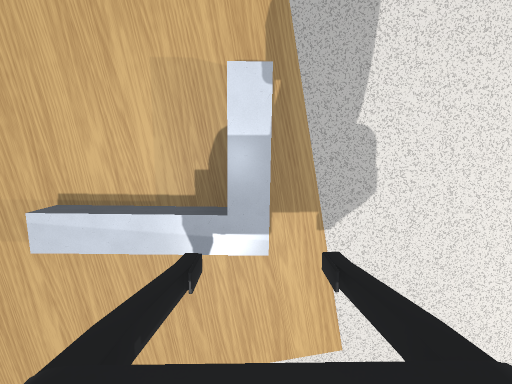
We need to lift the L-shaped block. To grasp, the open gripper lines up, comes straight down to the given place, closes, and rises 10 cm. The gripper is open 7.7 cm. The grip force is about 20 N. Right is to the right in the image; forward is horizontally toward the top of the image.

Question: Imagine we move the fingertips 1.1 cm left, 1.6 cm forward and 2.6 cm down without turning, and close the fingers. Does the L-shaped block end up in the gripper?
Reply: No.

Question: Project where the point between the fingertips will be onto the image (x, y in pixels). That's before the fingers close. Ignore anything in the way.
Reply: (246, 225)

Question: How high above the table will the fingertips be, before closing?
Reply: 1.6 cm

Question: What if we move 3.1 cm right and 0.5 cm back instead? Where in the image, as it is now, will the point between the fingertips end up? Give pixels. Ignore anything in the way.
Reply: (309, 268)

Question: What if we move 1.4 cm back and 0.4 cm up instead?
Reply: (262, 284)
